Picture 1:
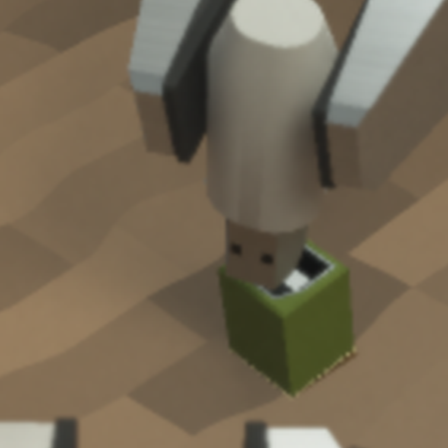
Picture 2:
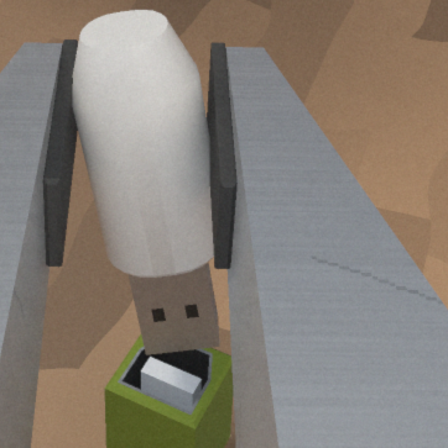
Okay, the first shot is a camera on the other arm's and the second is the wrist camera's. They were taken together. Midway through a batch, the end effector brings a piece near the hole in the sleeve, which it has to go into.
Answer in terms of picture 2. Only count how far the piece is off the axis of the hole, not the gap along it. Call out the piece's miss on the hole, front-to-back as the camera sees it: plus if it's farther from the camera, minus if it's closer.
+3 mm
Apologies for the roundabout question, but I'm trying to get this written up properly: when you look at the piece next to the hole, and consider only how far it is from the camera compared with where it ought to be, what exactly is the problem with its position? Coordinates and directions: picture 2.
It's too far from the camera
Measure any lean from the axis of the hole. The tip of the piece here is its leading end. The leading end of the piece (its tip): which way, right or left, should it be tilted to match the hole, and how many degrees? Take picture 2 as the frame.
Left, 9.6°
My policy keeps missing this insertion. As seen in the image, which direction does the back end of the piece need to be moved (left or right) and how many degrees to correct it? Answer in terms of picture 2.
Right, 9.6 degrees
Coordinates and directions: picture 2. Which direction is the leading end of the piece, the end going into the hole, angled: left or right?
right
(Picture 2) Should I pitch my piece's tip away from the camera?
Yes.
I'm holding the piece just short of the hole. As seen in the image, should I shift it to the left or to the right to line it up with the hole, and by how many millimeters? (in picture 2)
To the left, 1 mm
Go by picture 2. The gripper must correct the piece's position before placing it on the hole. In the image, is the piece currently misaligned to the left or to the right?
To the right
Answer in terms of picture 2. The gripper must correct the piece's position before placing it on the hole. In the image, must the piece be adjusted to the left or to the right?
To the left
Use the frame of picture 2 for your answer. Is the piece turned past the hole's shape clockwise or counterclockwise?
counterclockwise
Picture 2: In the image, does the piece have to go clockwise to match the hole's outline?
Yes.
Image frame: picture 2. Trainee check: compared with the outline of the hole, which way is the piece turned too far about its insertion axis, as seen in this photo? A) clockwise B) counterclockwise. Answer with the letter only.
B
